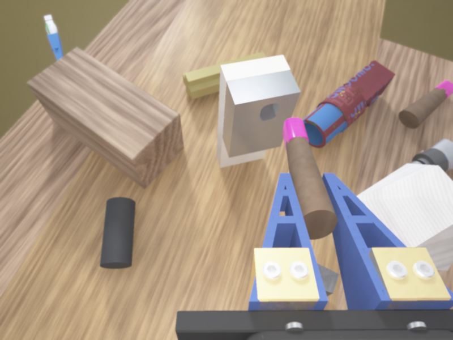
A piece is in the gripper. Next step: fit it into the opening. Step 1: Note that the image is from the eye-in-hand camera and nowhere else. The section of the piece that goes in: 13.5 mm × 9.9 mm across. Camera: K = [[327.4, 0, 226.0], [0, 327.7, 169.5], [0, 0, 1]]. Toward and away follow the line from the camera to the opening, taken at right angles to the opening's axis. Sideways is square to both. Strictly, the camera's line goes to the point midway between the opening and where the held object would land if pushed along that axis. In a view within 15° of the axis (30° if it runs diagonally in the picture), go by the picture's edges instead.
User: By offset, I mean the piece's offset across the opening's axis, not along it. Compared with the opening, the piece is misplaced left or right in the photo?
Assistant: Right
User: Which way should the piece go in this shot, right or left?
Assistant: It should go left.
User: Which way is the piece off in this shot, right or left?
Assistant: It's off to the right.
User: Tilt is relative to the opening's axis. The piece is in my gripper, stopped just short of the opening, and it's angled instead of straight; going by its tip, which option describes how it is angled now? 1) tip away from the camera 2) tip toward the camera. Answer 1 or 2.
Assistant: 1
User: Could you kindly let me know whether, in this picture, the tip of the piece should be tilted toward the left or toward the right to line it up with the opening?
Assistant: The tip should be tilted toward the left.
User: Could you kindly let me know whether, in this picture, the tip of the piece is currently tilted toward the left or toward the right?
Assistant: The tip is tilted toward the right.
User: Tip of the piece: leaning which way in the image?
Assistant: Right
